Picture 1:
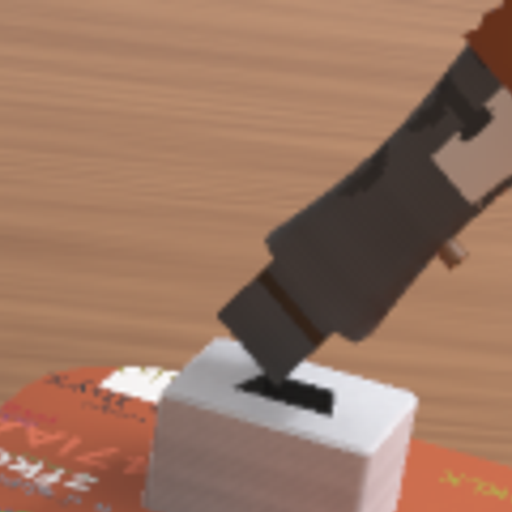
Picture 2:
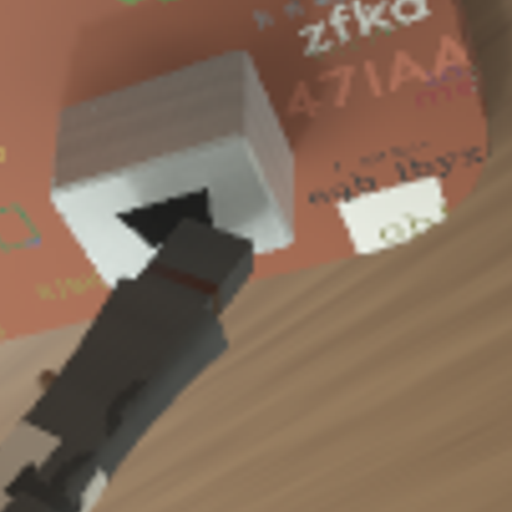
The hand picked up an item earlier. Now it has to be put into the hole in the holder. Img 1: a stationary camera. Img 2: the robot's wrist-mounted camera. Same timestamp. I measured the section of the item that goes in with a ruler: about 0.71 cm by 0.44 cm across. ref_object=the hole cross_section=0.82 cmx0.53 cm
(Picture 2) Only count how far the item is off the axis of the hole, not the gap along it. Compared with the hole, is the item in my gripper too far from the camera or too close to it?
It's too far from the camera.
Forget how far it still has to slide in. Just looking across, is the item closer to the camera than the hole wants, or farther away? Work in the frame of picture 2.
farther away
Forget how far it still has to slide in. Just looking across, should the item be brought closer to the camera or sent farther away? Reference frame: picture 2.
closer
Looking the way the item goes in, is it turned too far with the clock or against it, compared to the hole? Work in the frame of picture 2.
With it
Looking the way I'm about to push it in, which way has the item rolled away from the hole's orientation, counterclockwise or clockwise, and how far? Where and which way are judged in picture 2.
Clockwise, 8°.
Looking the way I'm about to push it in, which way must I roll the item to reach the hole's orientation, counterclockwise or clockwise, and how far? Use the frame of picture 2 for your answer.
Counterclockwise, 8°.
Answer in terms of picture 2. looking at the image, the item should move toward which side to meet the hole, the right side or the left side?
the left side
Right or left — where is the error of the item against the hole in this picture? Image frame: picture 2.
Right
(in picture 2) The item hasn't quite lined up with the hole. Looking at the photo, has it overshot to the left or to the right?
It has overshot to the right.
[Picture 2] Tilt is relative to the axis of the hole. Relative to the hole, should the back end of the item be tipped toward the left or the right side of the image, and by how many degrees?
Toward the right side, 33 degrees
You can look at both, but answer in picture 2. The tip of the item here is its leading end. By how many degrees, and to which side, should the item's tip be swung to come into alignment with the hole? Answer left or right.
33 degrees, left
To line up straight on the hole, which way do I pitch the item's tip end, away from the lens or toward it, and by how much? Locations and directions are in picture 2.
Away from the lens, 9°
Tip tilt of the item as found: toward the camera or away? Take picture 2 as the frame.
As found, the tip is tilted 9° toward the camera.
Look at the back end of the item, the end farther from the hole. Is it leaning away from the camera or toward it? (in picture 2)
Away
